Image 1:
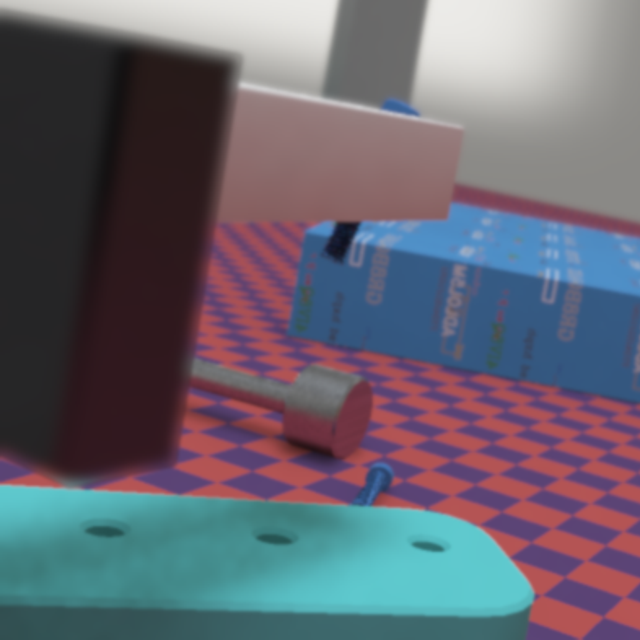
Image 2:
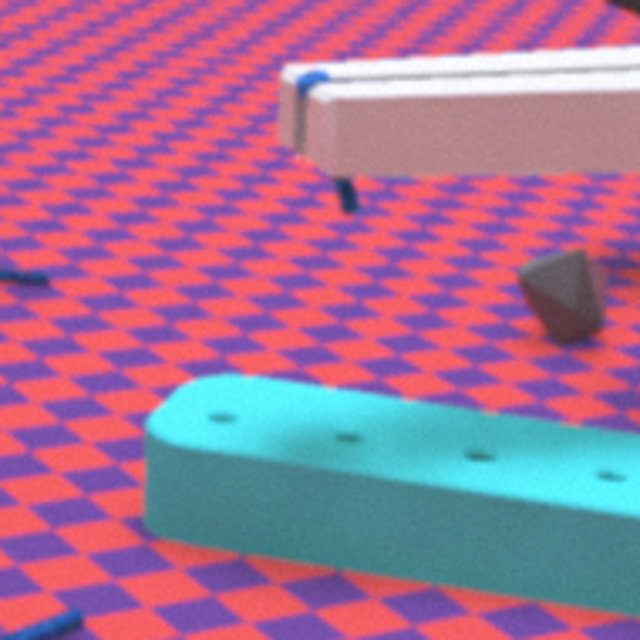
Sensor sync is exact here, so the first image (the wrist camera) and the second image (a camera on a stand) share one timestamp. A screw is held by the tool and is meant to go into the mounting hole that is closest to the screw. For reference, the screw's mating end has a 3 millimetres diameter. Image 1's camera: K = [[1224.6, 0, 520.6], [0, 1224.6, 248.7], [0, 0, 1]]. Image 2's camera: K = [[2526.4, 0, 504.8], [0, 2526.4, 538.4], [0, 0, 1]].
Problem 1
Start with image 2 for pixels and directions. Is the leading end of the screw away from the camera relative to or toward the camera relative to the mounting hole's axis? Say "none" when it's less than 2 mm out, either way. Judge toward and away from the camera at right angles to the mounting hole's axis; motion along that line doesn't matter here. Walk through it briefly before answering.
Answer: Image 2: tip at (352, 211), mounting hole at (349, 435)
Image 1: tip at (331, 260), mounting hole at (275, 535)
Let g be the gap along the axis, d the offset away from image 2's camera, and s the offset to the right in image 2
s ≈ -1.5 mm
In image 2 it looks 29.9 mm out along the axis: 0.94 g + 0.34 d = 29.9
In image 1 it looks 30.7 mm out along the axis: 0.94 g - 0.32 d - 0.16 s = 30.7
Solving: g = 32.1 mm, d = -0.8 mm
Answer: none
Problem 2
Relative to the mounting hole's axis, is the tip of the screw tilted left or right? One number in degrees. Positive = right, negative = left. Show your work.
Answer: Tip at (352, 211)
10 mm back along its center line: (331, 142)
If it were straight, that would be at (356, 138)
The difference has a component of 25.2 px left
At about 7.57 px/mm, that's 25.2 / 7.57 = 3.3 mm
Its rear end leans asin(3.3 / 10) = 19° that way, so its tip points right
Answer: 19
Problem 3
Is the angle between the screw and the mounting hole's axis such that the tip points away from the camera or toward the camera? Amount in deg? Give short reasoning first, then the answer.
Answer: If it were straight, the screw would be seen about 75° from end-on
It's seen about 72° from end-on
Its rear end leans 75 - 72 = 3° toward the camera, so its tip points away from the camera
Answer: Away, 3 deg
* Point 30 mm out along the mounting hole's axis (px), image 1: (319, 280)
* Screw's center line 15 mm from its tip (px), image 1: (387, 142)
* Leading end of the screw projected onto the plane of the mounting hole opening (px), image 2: (338, 437)
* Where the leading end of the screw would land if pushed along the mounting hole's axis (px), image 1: (284, 531)
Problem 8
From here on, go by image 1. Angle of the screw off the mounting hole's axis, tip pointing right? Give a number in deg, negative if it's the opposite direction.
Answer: -16
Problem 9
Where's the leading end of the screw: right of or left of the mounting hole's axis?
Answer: Right
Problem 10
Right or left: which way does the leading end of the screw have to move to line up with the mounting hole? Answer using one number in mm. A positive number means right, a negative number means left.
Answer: -0.9
